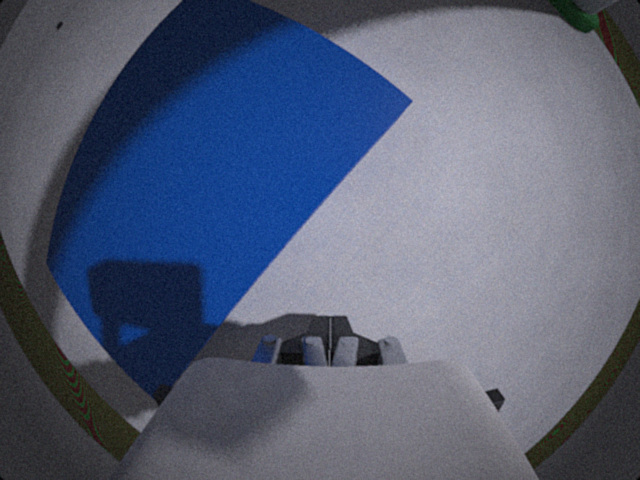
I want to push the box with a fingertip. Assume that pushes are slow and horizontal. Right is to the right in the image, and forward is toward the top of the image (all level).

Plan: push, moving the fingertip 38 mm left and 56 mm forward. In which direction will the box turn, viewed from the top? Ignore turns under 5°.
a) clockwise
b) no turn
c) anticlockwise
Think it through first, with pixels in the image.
The push goes from (330, 327) to (238, 197).
In the image, it goes mostly up.
The center of mass is at (153, 200).
The push's line passes right of the center of mass.
Pushing up, right of the center of mass, turns it counterclockwise.
Answer: c
